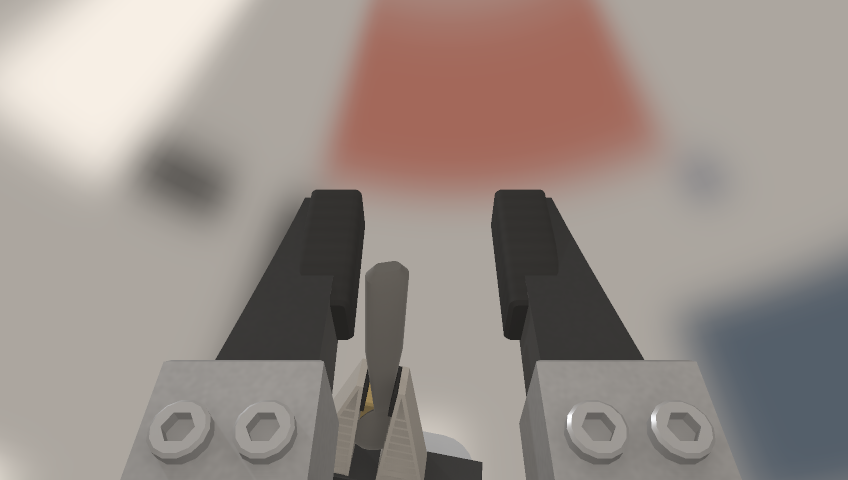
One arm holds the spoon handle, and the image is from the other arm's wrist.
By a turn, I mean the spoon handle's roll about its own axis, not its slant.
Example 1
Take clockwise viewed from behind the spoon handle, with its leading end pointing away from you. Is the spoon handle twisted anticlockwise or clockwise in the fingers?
Clockwise
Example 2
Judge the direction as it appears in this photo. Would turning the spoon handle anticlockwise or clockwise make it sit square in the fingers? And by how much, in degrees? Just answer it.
22° clockwise
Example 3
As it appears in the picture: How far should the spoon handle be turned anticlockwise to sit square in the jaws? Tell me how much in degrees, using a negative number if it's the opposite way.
-22
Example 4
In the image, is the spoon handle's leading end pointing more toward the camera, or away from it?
Toward
